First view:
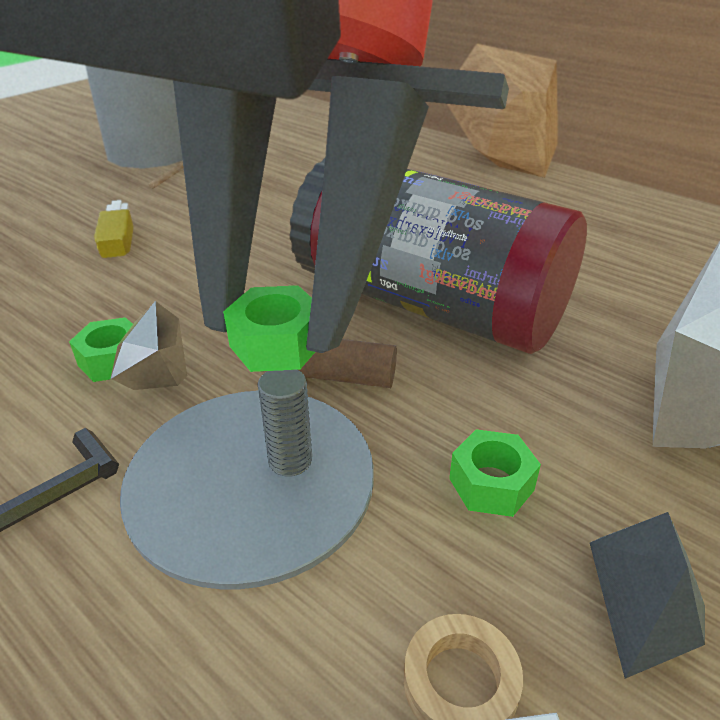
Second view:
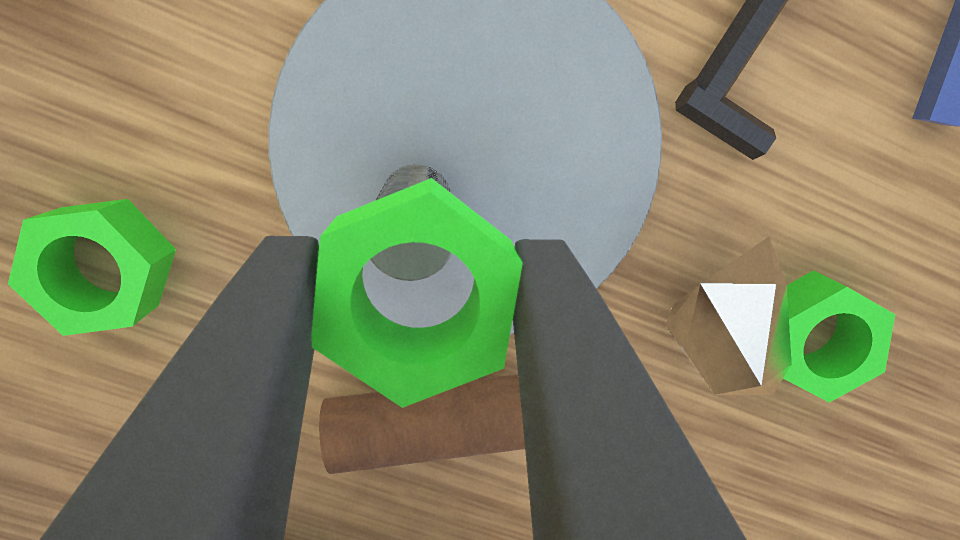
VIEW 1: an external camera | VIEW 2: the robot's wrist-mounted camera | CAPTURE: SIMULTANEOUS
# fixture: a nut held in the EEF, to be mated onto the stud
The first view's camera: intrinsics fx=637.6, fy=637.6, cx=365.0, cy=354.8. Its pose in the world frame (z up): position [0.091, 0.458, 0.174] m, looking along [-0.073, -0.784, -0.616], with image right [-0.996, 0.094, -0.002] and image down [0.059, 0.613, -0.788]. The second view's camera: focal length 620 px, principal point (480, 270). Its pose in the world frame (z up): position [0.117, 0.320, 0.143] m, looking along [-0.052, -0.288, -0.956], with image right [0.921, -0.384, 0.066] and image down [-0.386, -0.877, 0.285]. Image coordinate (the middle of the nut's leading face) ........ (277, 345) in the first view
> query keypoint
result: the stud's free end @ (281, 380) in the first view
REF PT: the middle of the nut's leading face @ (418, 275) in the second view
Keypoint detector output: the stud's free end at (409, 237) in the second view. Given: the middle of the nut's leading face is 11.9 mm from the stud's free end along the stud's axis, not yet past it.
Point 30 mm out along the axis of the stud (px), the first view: (273, 302)
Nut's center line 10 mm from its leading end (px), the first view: (274, 319)
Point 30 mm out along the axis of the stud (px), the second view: (398, 296)
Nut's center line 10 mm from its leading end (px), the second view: (416, 296)
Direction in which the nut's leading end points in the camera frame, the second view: [-0.07, -0.27, 0.96]
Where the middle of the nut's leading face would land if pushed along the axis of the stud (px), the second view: (420, 254)
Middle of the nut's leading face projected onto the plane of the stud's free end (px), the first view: (280, 374)
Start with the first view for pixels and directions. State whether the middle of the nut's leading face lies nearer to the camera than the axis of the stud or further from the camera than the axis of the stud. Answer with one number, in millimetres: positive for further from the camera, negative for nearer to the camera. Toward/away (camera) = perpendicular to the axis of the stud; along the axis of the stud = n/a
3.5
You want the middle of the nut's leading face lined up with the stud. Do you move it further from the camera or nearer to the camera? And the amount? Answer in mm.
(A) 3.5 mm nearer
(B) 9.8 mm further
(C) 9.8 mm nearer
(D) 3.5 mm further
A
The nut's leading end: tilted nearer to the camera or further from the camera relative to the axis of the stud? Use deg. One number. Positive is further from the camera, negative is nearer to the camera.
0.7
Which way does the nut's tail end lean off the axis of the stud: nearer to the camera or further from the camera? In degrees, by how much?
0.7° nearer
